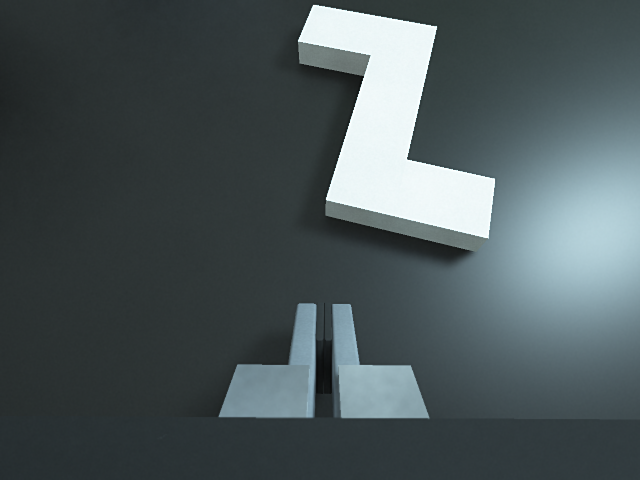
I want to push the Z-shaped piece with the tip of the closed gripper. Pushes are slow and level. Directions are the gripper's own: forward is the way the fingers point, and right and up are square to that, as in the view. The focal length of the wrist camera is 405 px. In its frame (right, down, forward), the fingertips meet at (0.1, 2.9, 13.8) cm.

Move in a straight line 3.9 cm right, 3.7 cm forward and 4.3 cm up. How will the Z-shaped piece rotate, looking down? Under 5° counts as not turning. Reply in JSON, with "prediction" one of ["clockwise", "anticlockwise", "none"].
{"prediction": "anticlockwise"}
